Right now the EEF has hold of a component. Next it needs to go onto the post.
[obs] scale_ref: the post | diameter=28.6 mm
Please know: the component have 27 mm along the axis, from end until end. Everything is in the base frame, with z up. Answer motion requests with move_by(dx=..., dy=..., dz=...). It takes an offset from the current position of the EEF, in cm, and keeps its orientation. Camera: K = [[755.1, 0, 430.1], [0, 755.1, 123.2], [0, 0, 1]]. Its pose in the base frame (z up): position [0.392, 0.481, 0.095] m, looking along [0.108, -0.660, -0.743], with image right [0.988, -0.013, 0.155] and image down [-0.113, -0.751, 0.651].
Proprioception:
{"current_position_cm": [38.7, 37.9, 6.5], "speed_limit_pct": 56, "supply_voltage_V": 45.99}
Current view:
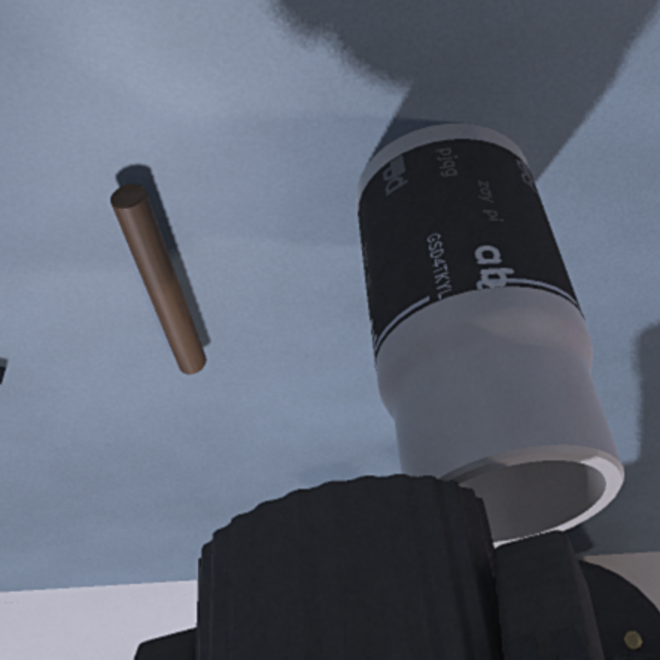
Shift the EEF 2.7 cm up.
move_by(dx=0.0, dy=0.0, dz=2.7)

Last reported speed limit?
56%

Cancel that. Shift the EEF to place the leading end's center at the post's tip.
move_by(dx=2.2, dy=0.0, dz=-0.1)
